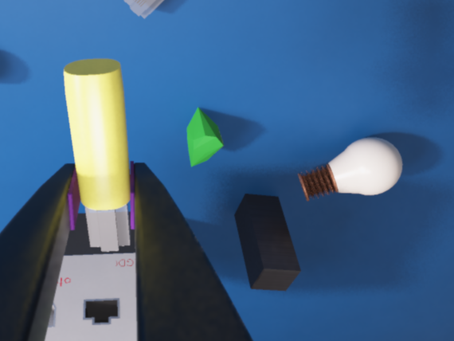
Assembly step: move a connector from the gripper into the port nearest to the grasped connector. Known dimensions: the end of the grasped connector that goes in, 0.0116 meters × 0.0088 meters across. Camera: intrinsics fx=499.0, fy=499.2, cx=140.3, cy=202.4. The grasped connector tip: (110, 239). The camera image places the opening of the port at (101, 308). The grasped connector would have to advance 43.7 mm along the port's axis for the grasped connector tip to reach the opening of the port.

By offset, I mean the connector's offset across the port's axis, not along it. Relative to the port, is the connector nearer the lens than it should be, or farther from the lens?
Nearer
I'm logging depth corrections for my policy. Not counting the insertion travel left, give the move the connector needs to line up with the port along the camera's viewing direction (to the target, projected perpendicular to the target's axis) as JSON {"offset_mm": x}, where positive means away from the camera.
{"offset_mm": 1.5}
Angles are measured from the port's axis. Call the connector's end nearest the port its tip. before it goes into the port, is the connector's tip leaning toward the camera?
yes
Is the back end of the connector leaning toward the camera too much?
No
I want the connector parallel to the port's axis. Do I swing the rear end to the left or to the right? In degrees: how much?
1° right
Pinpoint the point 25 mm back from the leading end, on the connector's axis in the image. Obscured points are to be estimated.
(103, 167)
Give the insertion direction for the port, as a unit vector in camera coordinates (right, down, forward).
[0.00, 0.65, 0.76]
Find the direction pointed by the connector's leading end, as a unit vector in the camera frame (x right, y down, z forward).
[0.05, 0.82, 0.57]
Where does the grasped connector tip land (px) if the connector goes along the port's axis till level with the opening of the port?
(115, 311)
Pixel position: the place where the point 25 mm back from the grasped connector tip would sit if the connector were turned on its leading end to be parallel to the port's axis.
(106, 182)
